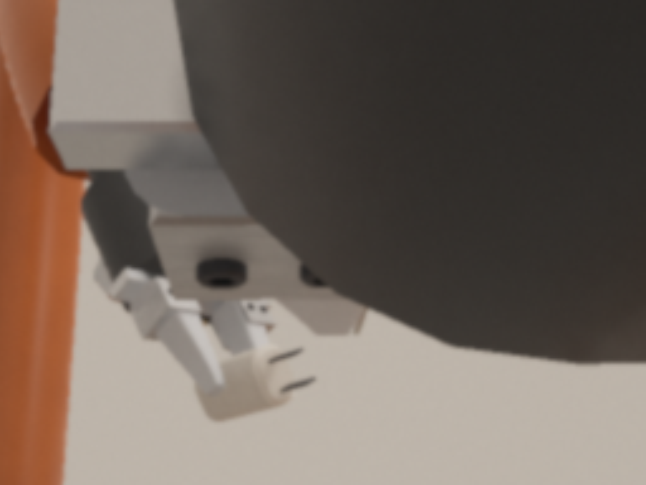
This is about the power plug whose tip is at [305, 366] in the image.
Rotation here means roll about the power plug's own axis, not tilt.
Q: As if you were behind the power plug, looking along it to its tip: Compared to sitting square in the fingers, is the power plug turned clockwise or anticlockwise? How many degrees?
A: clockwise, 25.8°

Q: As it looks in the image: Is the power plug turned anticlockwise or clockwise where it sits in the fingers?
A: anticlockwise

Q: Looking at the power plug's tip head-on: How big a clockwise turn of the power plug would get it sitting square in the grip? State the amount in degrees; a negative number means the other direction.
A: 25.8

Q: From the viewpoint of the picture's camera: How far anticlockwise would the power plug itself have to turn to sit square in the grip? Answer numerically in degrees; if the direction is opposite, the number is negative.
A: -25.8
